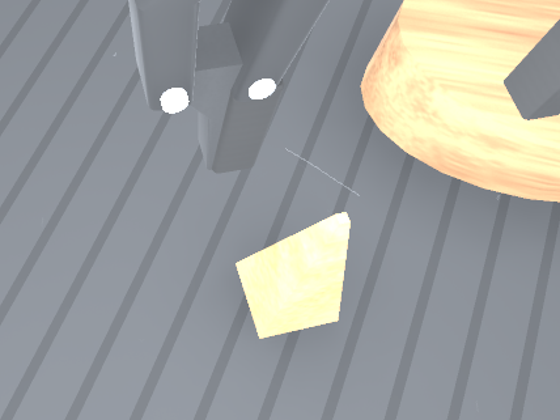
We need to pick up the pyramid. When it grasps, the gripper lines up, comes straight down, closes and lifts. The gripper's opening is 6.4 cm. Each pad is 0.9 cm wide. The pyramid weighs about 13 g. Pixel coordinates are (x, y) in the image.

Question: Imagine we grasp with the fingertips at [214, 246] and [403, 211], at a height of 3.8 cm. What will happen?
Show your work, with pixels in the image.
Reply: Way in: clear.
The fingers overlap it by 1.5 cm from their tips.
Width at the pads: 1.2 cm
Once gripped, the pads press on it about 15° from head-on.
Weight: about 13 g
Center of mass: [298, 275], 0.5 cm horizontally from the middle of where it's gripped
The pads can hold that.
Answer: It's held firmly, and lifts cleanly.
